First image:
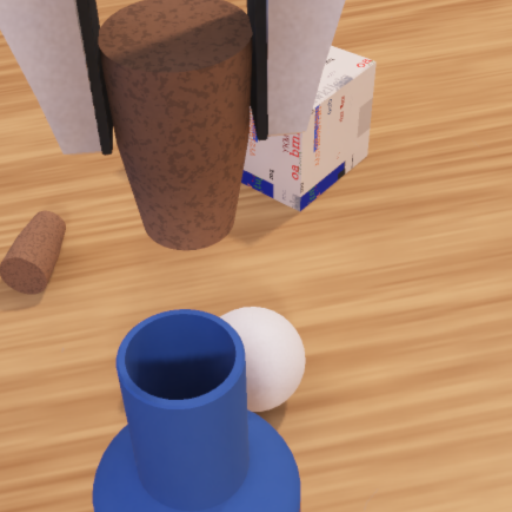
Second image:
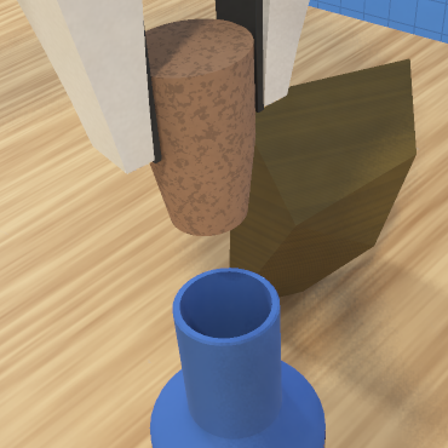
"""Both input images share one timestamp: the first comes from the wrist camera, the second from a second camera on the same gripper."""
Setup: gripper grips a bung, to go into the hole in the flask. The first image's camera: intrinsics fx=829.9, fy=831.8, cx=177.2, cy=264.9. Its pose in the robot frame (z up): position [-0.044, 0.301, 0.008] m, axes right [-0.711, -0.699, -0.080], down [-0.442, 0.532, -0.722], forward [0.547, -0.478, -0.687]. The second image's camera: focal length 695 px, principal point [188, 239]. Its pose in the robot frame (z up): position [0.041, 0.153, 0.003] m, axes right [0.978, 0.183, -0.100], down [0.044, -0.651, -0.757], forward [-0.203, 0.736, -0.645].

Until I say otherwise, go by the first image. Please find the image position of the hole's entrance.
[180, 354]
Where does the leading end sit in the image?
[188, 219]
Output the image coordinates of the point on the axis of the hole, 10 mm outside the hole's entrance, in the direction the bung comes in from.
[174, 311]
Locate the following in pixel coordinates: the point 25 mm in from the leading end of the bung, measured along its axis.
[177, 59]
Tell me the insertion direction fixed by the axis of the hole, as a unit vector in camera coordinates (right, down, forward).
[0.08, 0.72, 0.69]
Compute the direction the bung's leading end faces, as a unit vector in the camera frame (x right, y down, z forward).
[0.07, 0.71, 0.70]
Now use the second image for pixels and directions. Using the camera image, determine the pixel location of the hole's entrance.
[225, 303]
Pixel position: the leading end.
[208, 210]
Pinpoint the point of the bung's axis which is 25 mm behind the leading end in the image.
[190, 71]
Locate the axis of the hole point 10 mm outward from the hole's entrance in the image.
[222, 264]
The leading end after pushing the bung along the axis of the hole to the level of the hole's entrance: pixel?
[219, 319]
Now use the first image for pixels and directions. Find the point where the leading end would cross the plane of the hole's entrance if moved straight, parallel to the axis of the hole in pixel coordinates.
[200, 341]
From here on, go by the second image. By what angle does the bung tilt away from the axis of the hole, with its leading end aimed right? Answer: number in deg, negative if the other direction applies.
+1
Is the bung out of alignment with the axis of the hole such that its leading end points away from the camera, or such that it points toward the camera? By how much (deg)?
0°
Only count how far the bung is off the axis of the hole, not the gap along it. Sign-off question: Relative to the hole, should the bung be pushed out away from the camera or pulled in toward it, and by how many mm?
Out away from the camera, 3.9 mm
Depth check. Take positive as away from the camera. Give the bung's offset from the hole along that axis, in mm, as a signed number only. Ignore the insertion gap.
-3.9
